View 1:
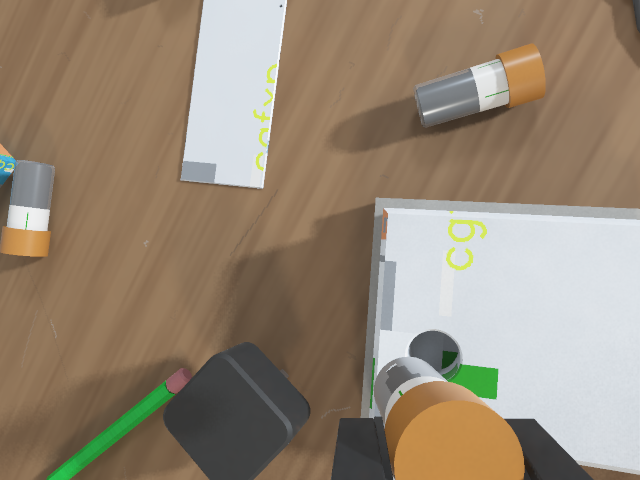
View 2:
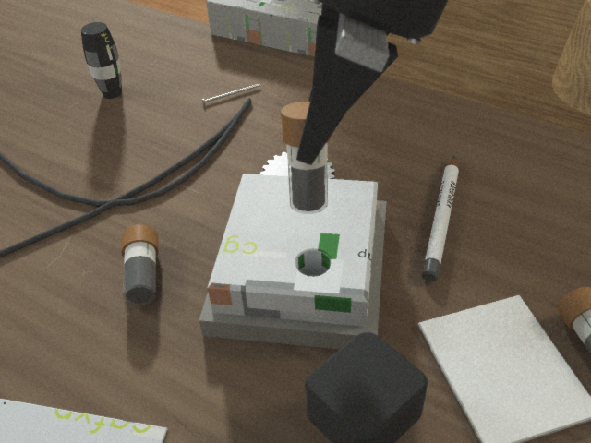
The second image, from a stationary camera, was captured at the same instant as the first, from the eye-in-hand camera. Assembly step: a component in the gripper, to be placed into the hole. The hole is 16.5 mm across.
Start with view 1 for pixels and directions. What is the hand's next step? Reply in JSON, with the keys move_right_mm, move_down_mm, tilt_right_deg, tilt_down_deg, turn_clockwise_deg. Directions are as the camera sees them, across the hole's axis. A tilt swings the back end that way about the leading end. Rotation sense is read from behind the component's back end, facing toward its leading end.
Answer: {"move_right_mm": 5.4, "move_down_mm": 0.5, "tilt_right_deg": -14, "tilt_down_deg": 1, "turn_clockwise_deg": 0}
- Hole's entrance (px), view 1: (433, 357)
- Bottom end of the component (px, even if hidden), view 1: (407, 390)
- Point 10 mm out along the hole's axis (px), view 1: (432, 364)
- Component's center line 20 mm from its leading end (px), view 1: (425, 417)
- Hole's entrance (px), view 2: (313, 262)
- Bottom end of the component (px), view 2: (308, 205)
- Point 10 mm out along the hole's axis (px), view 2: (312, 247)
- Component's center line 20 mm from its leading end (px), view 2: (307, 162)
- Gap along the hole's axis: 41.6 mm
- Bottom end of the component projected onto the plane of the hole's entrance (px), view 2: (311, 271)
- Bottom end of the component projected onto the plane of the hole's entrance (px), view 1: (416, 354)

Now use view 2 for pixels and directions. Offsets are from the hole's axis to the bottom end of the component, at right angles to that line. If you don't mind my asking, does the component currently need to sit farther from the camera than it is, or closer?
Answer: farther

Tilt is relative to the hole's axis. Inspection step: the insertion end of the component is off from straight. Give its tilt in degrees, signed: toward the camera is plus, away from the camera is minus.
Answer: 14°

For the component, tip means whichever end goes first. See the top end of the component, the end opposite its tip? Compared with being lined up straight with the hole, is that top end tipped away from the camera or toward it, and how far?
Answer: Away from the camera, 14 degrees.
